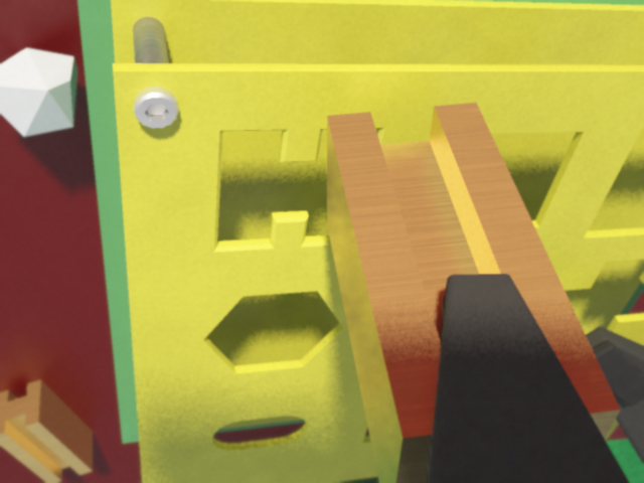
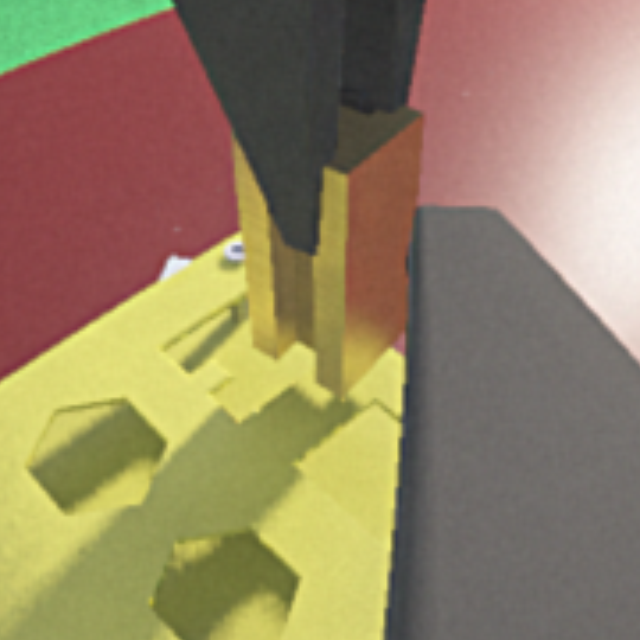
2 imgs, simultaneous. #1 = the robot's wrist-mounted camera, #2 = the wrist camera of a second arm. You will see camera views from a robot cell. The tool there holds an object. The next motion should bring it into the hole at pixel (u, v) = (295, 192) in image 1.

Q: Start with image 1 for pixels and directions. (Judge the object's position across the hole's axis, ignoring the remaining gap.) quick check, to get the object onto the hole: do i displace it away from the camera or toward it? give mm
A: away from the camera, 4 mm
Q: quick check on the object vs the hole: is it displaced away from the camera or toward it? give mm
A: toward the camera, 4 mm
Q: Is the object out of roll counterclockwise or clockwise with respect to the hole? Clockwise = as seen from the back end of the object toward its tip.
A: Counterclockwise
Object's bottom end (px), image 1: [397, 166]
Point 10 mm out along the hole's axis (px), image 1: [307, 235]
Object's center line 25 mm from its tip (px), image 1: [436, 292]
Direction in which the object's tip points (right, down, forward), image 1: [-0.14, -0.72, 0.68]
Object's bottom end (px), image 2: [330, 339]
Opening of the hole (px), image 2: [244, 350]
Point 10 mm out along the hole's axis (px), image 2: [243, 318]
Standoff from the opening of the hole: 7 mm
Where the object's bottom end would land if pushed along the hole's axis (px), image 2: [327, 361]
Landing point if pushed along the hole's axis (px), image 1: [385, 138]
